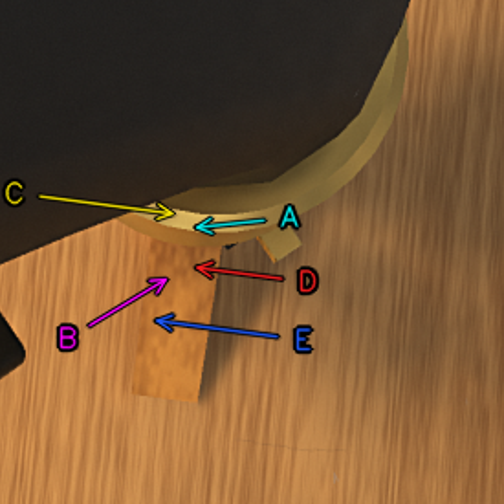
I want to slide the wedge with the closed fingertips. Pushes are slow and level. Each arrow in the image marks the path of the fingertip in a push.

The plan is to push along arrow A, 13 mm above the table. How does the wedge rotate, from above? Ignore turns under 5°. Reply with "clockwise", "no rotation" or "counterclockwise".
counterclockwise
